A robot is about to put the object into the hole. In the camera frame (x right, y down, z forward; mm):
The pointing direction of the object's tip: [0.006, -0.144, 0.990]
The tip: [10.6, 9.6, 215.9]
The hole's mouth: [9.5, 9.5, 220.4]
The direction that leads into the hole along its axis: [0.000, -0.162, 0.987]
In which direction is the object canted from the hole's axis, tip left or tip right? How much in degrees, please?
0 degrees

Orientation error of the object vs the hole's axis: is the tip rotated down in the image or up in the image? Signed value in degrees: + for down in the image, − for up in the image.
1

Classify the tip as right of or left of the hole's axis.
right

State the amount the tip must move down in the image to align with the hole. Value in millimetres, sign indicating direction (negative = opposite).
0.6
